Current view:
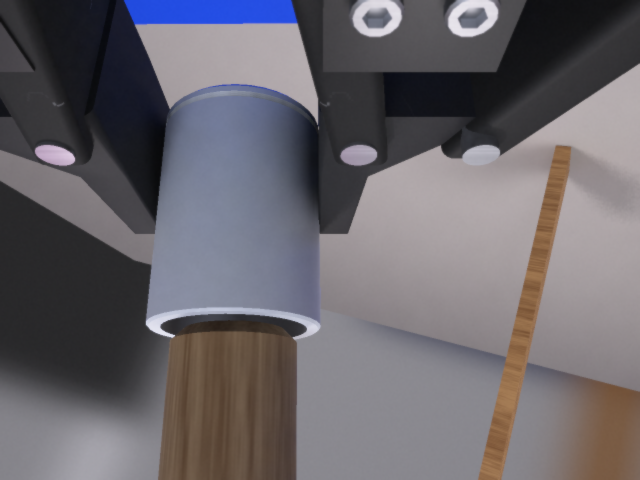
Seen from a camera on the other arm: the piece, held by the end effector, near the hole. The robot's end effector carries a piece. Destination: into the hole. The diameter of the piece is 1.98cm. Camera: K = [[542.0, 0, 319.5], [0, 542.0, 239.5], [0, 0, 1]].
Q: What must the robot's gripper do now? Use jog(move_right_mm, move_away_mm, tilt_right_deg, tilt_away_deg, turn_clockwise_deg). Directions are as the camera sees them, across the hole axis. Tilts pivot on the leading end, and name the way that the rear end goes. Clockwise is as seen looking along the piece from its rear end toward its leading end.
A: jog(0.0, 0.0, 0, 0, 0)

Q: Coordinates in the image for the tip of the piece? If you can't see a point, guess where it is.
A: x=234, y=330

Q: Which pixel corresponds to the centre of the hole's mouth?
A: x=234, y=329

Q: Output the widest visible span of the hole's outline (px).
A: 147

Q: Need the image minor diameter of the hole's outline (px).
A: 28

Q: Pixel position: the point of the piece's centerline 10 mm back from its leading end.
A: x=232, y=395

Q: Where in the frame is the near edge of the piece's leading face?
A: x=235, y=320

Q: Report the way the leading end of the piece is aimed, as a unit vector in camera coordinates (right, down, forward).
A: [-0.01, -0.94, 0.35]

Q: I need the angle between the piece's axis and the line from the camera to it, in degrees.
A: 79

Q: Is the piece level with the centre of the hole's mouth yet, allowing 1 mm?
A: Yes

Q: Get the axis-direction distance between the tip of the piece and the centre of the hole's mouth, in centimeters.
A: 0.02

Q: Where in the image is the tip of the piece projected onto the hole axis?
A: x=234, y=330

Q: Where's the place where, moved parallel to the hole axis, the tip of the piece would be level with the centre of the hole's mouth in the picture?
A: x=234, y=329

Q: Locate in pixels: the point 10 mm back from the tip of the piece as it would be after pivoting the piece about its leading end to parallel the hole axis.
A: x=232, y=395

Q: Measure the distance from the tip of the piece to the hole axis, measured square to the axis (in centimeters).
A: 0.00
